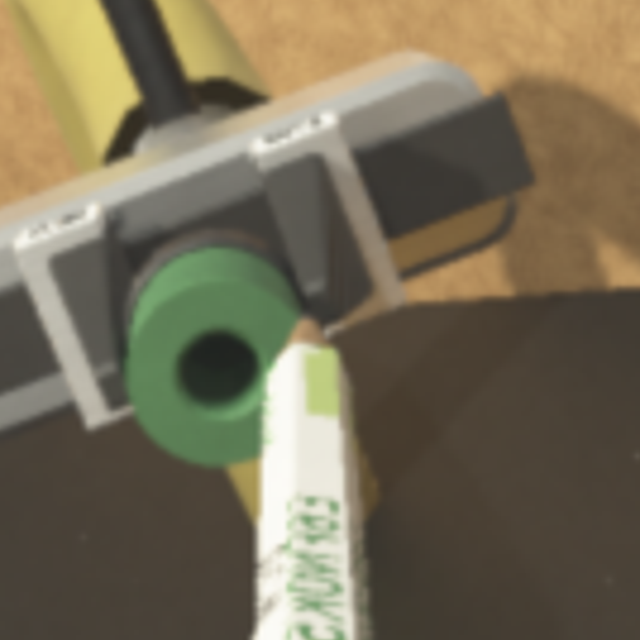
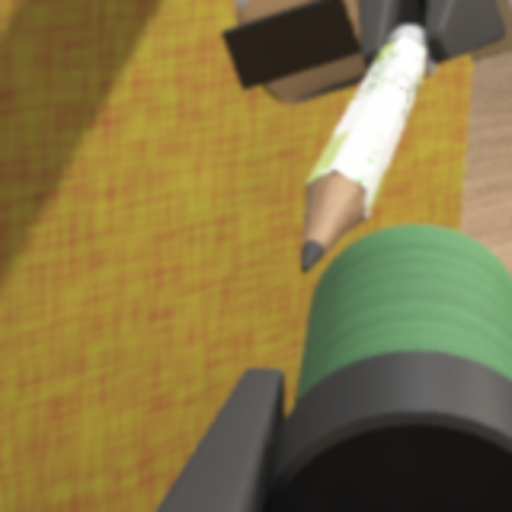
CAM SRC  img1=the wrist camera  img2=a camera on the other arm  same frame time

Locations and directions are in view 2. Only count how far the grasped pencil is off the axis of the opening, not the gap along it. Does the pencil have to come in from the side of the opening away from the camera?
No
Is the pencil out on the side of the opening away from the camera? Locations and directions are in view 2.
No
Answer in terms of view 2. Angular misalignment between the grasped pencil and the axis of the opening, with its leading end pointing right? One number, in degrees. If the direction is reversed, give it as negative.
-7
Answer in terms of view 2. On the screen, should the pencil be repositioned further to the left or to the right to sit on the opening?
It should be repositioned further to the right.
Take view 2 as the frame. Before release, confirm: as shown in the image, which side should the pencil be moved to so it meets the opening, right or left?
Right
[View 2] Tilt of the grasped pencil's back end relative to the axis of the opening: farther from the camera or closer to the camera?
Farther
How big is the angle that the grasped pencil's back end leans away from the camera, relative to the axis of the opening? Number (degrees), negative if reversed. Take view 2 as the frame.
6
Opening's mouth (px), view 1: (221, 374)
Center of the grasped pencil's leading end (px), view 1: (307, 315)
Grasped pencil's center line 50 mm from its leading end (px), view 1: (310, 462)
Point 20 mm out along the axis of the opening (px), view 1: (224, 409)
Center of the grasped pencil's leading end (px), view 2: (304, 269)
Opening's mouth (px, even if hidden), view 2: (415, 320)
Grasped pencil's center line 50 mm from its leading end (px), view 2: (361, 149)
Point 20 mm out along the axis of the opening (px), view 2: (415, 243)
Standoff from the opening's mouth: 4.9 mm
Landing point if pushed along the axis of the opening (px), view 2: (300, 289)
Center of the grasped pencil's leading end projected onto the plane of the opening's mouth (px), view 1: (304, 308)
